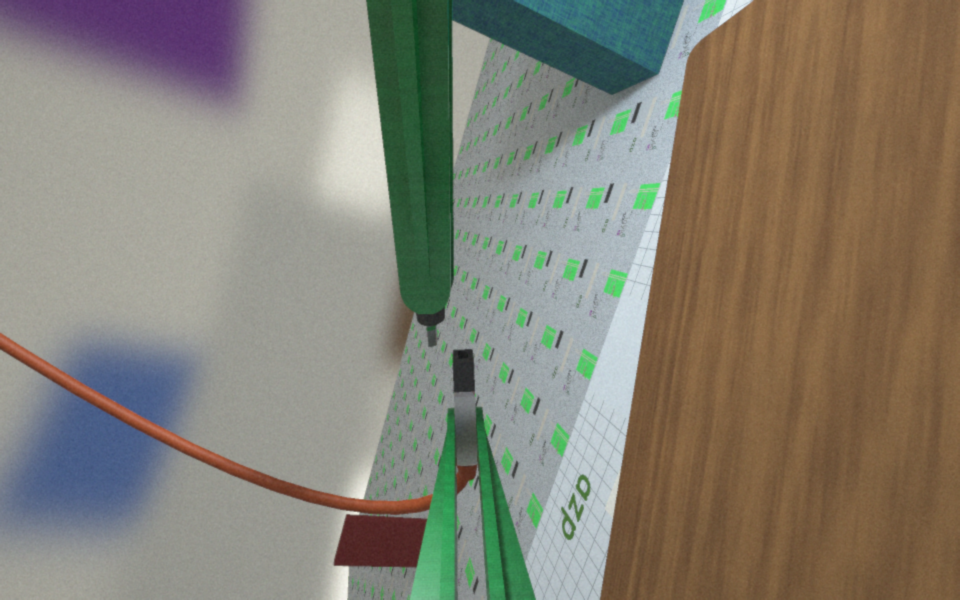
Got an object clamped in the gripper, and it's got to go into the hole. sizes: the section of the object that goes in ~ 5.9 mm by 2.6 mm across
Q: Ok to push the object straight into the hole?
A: Not yet. Tilt the object's back end 9° to the far side, pivoting on its leading end. Twist it 2° counterclockwise, as seen from its back end. Move the object 0.009 m right and 0.006 m to the near side. Then push it straight in.
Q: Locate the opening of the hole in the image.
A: (463, 354)
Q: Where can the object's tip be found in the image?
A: (433, 342)
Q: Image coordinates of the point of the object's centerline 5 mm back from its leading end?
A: (432, 328)
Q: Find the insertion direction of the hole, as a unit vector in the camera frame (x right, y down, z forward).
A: [0.03, 0.97, 0.25]
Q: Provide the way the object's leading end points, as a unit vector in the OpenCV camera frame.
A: [0.04, 0.92, 0.39]
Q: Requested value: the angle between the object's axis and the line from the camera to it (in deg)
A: 61
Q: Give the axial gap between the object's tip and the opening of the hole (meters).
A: 0.002
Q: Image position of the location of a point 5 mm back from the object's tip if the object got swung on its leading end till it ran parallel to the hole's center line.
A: (432, 327)
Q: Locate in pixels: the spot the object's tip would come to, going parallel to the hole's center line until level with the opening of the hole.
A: (433, 348)
